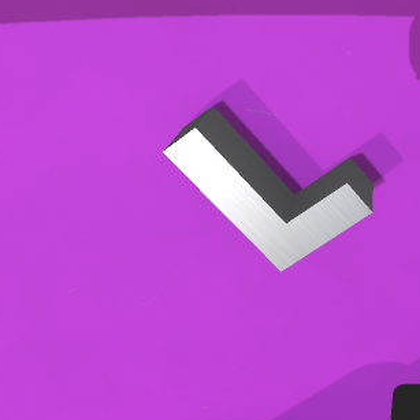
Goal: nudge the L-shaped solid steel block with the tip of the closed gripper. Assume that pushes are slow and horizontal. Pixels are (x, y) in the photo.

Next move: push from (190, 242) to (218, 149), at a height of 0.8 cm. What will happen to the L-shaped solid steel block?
It slides, and turns clockwise by about 30° (seen from above).

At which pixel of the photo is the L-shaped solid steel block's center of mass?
(273, 193)
